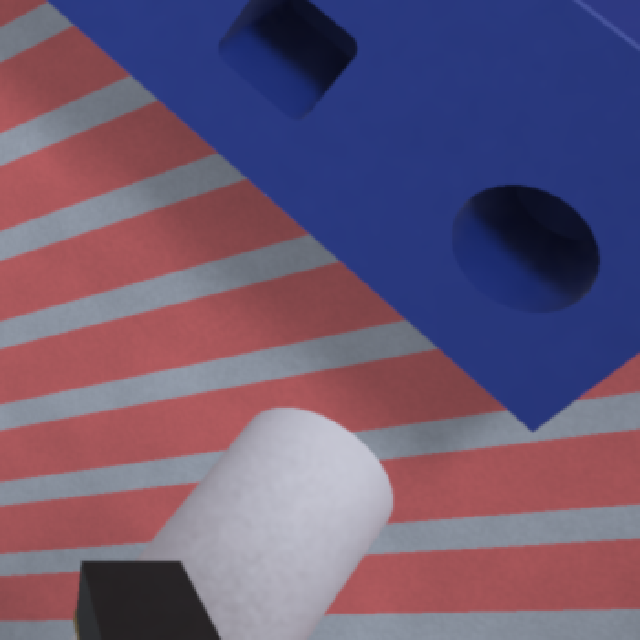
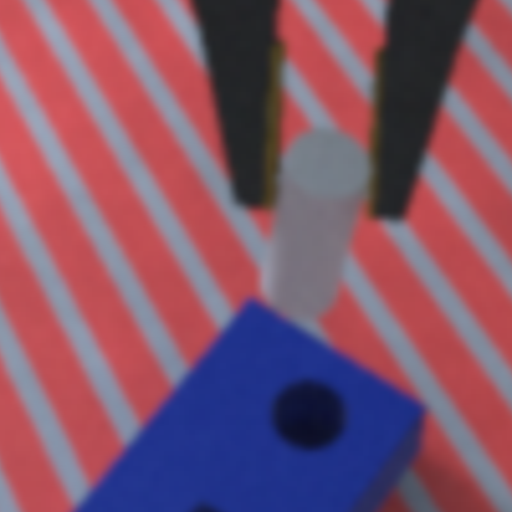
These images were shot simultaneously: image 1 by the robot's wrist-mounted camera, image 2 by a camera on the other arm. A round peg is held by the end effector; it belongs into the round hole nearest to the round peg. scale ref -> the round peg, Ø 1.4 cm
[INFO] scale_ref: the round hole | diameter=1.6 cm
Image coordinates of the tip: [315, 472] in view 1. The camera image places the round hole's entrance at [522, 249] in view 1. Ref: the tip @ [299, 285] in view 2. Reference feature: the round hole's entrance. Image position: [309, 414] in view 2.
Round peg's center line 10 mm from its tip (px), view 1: [260, 545]
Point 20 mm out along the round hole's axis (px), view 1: [452, 331]
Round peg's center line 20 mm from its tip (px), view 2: [313, 226]
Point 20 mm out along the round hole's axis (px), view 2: [310, 368]
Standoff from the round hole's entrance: 51.1 mm
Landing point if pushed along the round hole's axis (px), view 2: [298, 413]
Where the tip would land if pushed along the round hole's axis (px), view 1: [526, 232]

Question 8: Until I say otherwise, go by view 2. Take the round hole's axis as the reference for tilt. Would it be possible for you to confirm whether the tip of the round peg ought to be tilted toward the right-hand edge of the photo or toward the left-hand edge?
It ought to be tilted toward the right-hand edge.

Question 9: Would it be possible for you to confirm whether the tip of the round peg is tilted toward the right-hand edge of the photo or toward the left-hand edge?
It is tilted toward the left-hand edge.

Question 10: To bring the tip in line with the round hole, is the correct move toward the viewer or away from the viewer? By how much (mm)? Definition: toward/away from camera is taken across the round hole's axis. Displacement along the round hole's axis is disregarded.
0.2 mm toward

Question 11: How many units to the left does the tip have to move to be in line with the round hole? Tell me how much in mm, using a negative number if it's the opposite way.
-2.2

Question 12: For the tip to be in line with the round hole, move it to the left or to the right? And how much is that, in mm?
2.2 mm right
